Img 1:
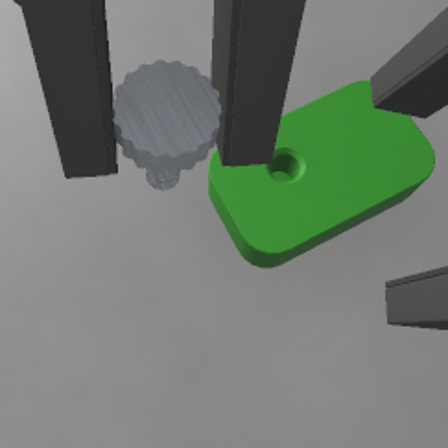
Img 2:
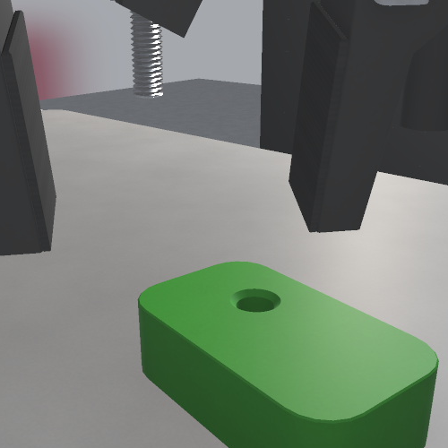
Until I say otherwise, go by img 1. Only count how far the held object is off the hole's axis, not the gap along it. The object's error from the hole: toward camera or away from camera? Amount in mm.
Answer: Toward camera, 25 mm.

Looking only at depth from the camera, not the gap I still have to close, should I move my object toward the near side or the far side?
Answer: Toward the far side.

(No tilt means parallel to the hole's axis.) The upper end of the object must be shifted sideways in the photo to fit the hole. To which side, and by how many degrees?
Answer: Left, 5°

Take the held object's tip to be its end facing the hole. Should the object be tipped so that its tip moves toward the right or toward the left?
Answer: Its tip should move toward the right.

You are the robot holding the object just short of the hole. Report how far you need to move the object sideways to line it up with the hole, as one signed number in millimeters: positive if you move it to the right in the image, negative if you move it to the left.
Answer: +31 mm

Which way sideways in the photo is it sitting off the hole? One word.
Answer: left

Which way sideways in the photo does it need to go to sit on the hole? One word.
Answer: right
